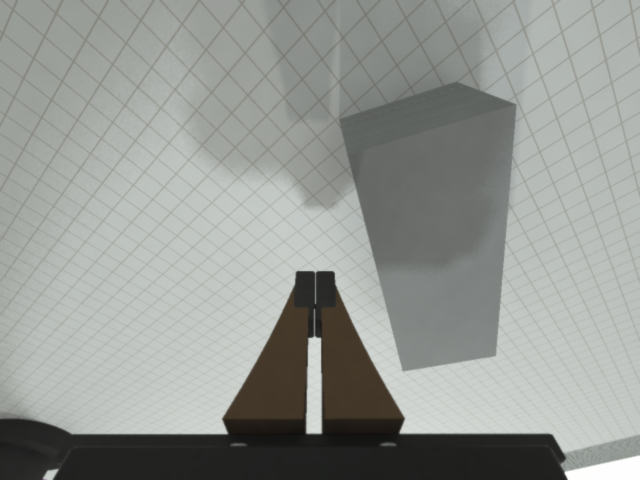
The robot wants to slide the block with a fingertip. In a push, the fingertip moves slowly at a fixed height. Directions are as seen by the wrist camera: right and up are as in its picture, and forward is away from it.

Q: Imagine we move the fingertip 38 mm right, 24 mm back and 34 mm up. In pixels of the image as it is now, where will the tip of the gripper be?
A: (413, 198)

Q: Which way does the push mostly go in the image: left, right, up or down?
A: right

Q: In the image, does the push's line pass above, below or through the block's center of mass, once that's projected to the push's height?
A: Above it

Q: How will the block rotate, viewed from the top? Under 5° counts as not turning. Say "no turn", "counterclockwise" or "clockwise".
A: clockwise
